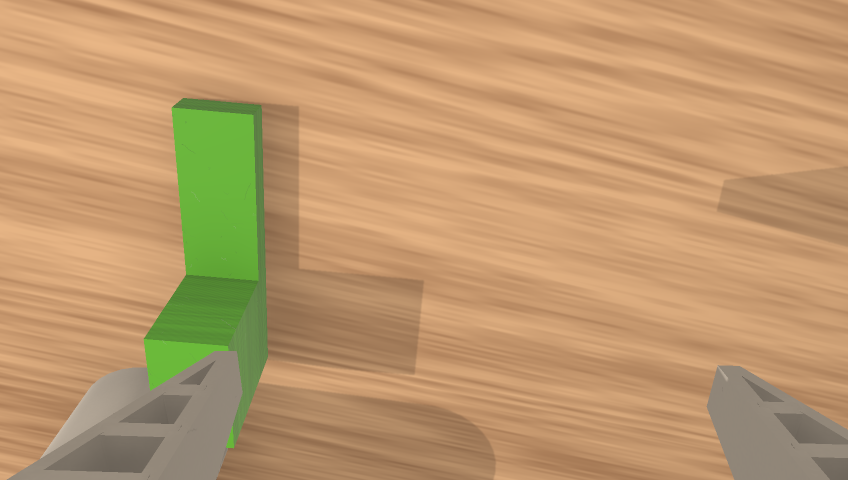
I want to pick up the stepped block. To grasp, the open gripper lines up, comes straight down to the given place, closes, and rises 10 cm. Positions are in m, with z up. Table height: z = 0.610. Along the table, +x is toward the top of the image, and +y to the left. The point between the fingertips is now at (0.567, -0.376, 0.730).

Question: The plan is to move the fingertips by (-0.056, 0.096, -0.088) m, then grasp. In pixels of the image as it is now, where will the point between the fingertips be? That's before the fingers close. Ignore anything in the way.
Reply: (205, 343)

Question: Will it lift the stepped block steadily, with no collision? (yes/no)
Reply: yes

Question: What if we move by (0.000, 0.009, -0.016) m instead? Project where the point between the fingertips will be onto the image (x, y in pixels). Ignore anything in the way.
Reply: (435, 336)

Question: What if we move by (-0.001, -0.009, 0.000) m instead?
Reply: (513, 383)

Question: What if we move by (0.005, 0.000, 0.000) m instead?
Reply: (475, 362)

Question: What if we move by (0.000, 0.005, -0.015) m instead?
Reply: (451, 338)

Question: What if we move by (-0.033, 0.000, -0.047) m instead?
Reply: (464, 367)

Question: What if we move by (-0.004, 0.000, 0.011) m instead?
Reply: (476, 427)

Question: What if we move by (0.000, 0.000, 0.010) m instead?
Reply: (478, 408)

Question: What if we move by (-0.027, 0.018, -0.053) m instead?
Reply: (406, 339)
